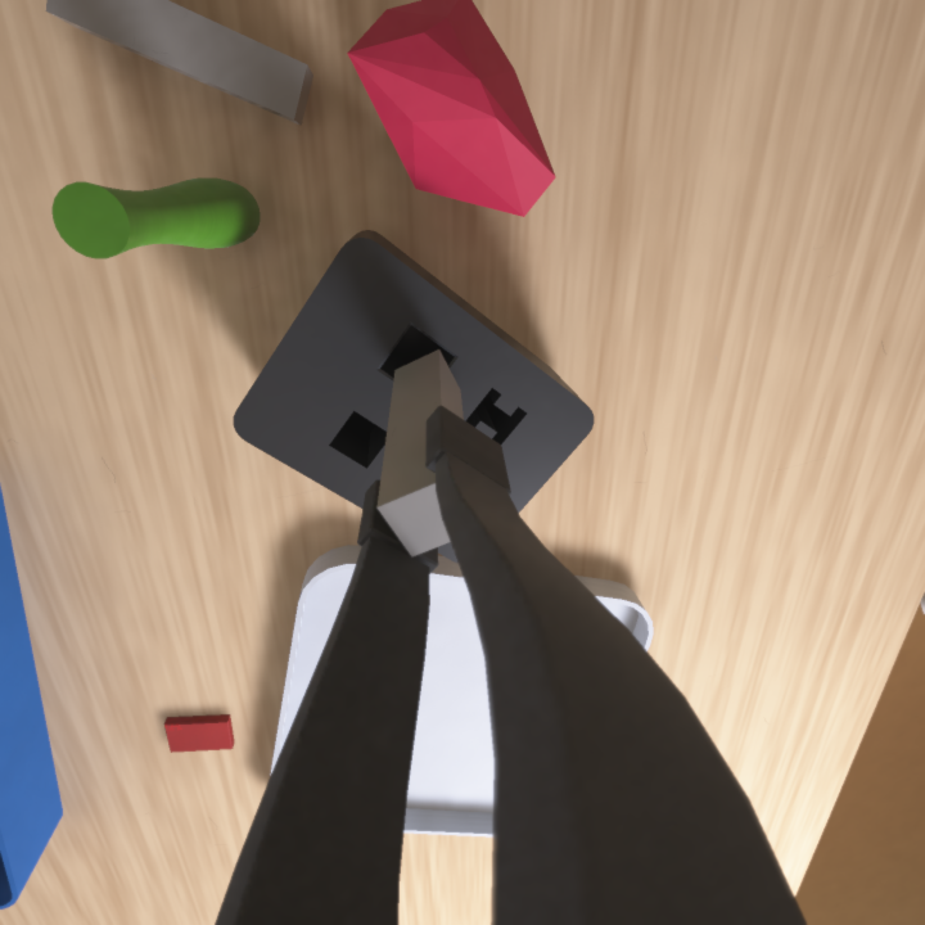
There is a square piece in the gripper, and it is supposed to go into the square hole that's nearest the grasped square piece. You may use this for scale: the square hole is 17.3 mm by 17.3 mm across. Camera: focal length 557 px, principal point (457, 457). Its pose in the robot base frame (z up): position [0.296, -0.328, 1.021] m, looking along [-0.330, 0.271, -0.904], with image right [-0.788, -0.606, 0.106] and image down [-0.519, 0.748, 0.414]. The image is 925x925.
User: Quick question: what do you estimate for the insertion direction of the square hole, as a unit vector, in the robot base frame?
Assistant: [0.00, 0.00, -1.00]
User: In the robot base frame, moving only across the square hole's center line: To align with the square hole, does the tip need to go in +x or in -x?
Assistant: +x
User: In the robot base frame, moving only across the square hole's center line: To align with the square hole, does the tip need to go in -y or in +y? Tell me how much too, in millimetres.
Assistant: -y, 2 mm
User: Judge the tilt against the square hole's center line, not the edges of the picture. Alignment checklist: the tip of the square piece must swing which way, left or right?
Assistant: left
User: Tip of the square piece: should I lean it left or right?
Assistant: Left.
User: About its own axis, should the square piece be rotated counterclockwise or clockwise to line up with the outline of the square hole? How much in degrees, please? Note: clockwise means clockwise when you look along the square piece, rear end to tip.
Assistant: counterclockwise, 26°
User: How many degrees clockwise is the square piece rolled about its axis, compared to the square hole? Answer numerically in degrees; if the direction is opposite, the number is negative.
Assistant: 26
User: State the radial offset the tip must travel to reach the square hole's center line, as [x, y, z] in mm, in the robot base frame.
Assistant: [5.6, -2.1, 0.0]
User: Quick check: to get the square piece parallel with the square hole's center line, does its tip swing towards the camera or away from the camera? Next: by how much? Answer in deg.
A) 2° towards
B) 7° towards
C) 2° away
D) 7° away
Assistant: D
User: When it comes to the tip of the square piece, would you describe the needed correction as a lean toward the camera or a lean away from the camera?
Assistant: Away
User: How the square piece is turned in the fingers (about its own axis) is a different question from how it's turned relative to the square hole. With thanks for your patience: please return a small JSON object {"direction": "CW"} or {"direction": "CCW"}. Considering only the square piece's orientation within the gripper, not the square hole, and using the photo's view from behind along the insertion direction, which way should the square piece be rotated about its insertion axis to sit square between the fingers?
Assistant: {"direction": "CCW"}
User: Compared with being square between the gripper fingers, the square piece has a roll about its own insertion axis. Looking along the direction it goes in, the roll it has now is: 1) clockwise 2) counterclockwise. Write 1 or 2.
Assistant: 1
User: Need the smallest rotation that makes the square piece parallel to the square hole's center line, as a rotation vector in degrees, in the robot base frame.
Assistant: [9, 2, 0]
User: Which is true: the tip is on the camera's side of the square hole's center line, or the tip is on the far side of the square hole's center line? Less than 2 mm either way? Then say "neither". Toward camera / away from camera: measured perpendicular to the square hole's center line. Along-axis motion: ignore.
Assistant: far side
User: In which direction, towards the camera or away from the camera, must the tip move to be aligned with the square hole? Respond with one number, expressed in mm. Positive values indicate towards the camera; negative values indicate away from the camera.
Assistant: 6
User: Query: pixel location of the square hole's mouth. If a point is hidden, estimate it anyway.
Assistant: (417, 363)
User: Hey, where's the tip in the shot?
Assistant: (428, 380)
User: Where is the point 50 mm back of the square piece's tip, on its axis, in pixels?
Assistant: (427, 465)
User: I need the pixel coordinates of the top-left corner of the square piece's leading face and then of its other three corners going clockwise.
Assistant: (395, 370), (439, 349), (460, 390), (418, 409)
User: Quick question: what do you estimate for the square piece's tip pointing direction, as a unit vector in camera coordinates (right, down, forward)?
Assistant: [-0.04, -0.54, 0.84]
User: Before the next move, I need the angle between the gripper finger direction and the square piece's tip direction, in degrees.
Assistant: 0°
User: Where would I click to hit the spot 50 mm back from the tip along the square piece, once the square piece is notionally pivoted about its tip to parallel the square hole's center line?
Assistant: (440, 439)
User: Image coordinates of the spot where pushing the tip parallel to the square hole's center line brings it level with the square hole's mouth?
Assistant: (427, 378)
